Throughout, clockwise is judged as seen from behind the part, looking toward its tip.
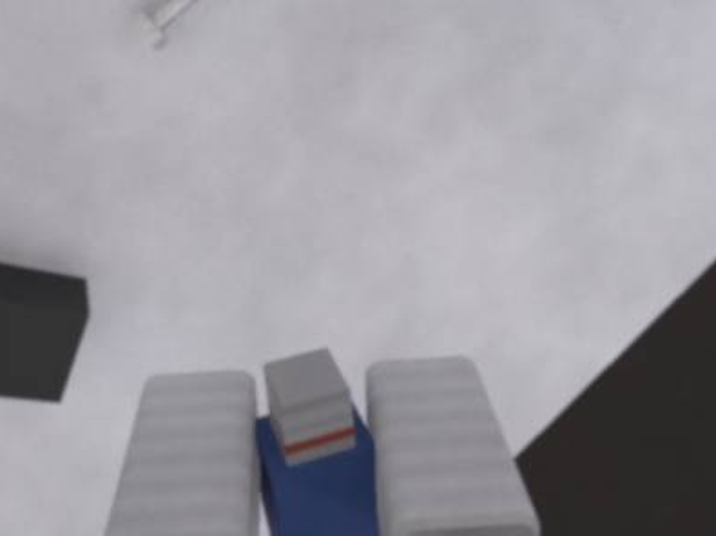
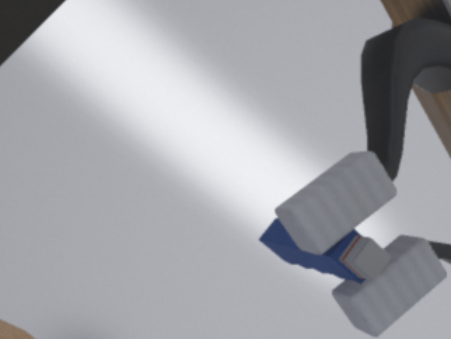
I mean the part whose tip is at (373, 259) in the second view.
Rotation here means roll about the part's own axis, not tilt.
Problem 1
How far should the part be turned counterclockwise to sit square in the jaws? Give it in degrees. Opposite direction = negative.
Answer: 14.9
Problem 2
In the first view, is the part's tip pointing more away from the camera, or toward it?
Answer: toward
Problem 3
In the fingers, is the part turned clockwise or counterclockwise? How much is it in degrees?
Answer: clockwise, 14.9 degrees
